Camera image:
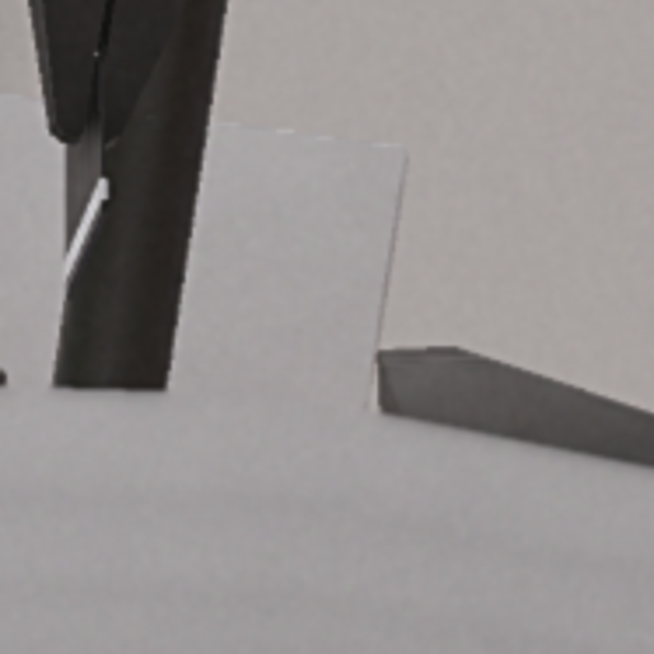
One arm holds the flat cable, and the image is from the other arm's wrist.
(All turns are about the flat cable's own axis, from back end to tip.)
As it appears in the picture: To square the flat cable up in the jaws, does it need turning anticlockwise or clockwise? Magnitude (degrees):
5° anticlockwise
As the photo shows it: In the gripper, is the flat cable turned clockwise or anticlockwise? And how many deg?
5° clockwise
